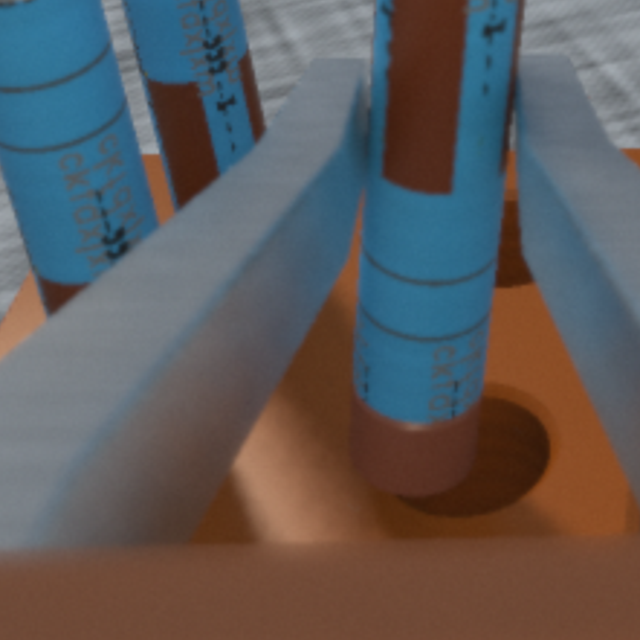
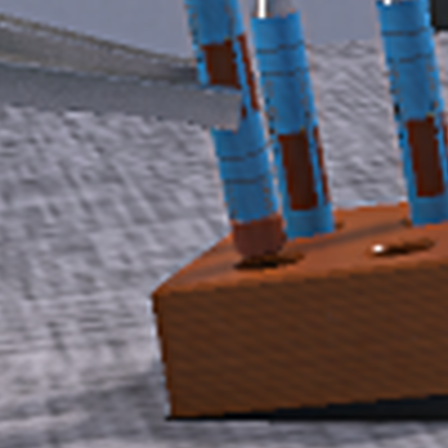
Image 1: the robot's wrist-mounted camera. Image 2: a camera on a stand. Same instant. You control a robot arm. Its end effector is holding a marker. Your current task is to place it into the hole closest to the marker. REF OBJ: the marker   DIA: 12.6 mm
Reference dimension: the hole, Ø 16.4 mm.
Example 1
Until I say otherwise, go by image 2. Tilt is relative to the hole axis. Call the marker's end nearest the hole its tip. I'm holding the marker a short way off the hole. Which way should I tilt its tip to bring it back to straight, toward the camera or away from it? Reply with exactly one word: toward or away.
toward

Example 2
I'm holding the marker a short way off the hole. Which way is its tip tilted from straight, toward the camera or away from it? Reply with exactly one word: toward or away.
away

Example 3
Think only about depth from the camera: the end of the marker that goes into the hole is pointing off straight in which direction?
Away from the camera

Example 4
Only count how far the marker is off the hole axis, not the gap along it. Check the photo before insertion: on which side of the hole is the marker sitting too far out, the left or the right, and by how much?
The left, 1.7 mm

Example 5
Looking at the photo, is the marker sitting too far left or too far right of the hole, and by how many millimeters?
Too far left, 1.7 mm

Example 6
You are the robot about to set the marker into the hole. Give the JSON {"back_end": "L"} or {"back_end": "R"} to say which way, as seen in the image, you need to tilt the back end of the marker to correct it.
{"back_end": "R"}

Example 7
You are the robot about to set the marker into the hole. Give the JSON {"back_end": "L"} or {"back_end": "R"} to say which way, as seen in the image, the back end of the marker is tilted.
{"back_end": "L"}

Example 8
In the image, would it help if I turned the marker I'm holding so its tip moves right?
No

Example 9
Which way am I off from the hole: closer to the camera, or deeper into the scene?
Deeper into the scene.

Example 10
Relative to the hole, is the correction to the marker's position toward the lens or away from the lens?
Toward the lens

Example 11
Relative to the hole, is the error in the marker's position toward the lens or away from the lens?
Away from the lens
